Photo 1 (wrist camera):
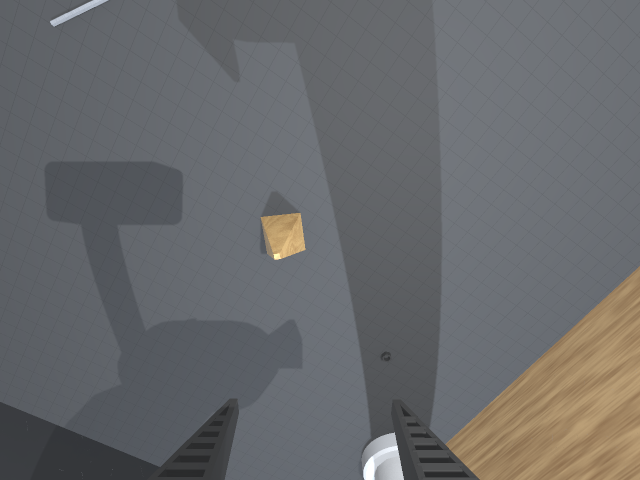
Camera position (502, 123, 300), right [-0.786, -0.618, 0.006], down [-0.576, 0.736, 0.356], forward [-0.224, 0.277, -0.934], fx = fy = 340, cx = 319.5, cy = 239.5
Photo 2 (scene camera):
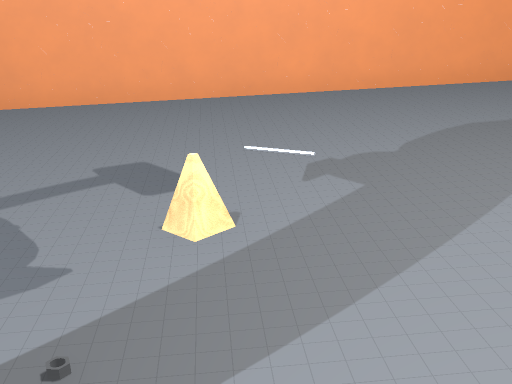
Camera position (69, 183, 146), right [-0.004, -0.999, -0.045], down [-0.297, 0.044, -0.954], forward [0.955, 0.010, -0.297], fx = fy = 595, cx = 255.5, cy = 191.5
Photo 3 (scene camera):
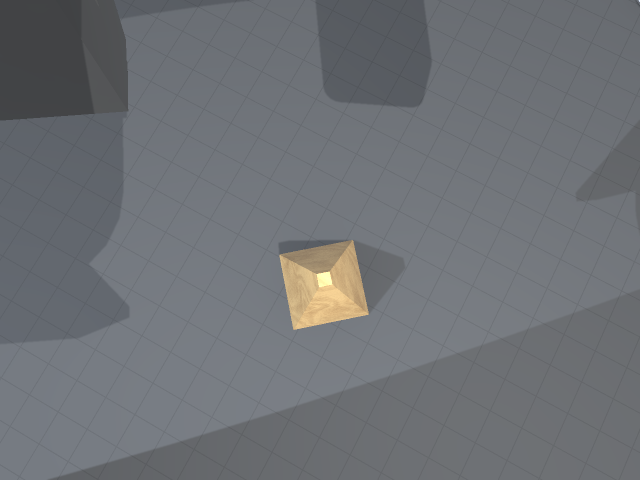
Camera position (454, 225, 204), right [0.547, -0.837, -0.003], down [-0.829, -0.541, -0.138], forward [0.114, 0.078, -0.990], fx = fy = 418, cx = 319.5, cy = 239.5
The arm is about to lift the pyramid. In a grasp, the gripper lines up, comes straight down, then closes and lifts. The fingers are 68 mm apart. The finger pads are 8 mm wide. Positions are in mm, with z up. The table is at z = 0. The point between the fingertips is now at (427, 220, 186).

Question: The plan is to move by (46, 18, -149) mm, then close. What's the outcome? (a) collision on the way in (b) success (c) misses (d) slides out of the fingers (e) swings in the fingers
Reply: b

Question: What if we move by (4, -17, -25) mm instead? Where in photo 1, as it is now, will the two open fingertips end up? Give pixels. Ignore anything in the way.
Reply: (262, 339) and (399, 340)

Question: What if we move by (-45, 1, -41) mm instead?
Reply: (317, 385) and (432, 386)

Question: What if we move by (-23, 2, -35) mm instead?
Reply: (284, 376) and (406, 376)

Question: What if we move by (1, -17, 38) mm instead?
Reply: (239, 468) and (448, 468)
